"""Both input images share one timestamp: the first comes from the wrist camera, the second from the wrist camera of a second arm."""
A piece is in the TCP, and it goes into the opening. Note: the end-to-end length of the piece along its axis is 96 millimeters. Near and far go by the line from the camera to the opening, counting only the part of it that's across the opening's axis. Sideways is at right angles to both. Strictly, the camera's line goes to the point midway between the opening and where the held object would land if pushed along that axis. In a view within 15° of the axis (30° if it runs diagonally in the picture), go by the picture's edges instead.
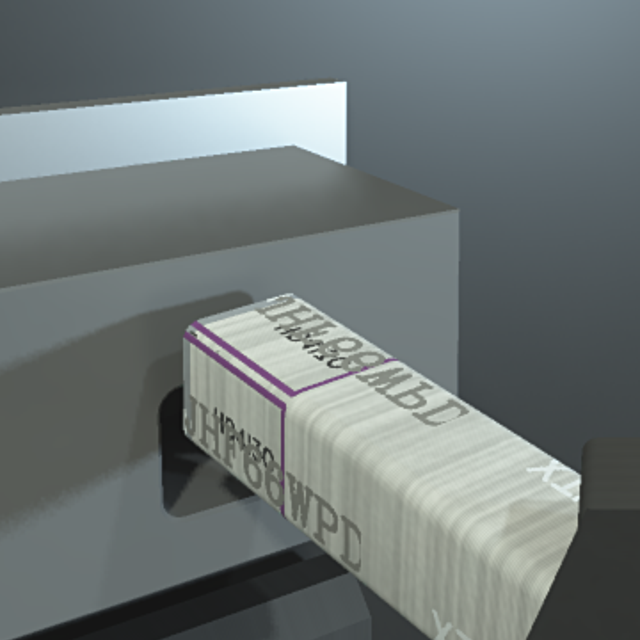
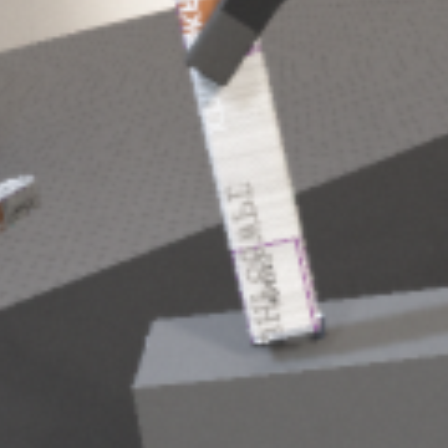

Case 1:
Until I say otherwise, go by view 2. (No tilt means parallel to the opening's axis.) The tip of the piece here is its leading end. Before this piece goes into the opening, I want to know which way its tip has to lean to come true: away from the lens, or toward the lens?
Away from the lens

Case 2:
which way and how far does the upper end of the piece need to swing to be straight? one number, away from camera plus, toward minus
-7°

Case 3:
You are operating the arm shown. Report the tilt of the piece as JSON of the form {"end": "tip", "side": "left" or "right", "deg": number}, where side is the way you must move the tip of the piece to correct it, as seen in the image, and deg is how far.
{"end": "tip", "side": "left", "deg": 5}

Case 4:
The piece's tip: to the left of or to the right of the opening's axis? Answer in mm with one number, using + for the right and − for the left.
-0.5

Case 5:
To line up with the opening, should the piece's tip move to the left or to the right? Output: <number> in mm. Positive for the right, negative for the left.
0.5

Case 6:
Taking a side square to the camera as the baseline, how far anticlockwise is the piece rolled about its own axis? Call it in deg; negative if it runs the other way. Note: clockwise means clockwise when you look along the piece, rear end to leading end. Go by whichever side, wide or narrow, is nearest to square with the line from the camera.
-3

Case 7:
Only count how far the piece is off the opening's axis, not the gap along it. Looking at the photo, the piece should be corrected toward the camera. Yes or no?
No
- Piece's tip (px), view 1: [243, 366]
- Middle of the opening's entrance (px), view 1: [229, 441]
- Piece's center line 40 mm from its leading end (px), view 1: [493, 546]
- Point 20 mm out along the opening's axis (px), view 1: [319, 512]
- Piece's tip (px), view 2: [286, 328]
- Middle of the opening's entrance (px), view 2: [289, 330]
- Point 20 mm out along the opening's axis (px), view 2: [276, 235]
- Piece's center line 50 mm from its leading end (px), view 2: [230, 76]
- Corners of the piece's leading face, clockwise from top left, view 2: [253, 326], [319, 312], [321, 329], [251, 344]
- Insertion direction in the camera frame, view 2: [0.13, 0.96, 0.24]
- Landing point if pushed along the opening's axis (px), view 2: [289, 348]
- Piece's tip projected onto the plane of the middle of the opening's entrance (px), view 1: [226, 354]

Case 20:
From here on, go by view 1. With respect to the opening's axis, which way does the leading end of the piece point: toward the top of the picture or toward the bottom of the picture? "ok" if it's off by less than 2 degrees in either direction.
ok
